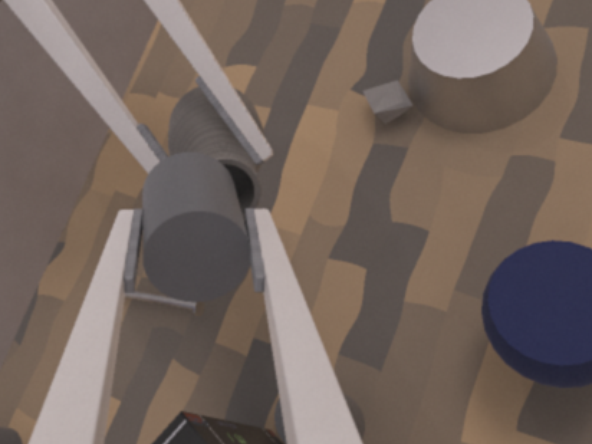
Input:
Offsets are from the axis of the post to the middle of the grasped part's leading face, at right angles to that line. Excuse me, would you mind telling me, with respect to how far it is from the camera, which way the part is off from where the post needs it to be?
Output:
Too near the camera

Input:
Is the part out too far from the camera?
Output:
No

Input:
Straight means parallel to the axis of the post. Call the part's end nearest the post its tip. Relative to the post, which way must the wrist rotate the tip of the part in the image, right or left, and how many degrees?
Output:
Right, 2 degrees

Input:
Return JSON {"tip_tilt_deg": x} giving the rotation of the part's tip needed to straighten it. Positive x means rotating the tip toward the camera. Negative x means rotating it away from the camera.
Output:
{"tip_tilt_deg": -7}

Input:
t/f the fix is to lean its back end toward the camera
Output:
true

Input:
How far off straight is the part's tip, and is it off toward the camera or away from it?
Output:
7°, toward the camera

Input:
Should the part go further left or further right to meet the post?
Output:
right

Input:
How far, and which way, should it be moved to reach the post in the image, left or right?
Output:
10 mm right

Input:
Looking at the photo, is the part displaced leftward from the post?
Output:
Yes
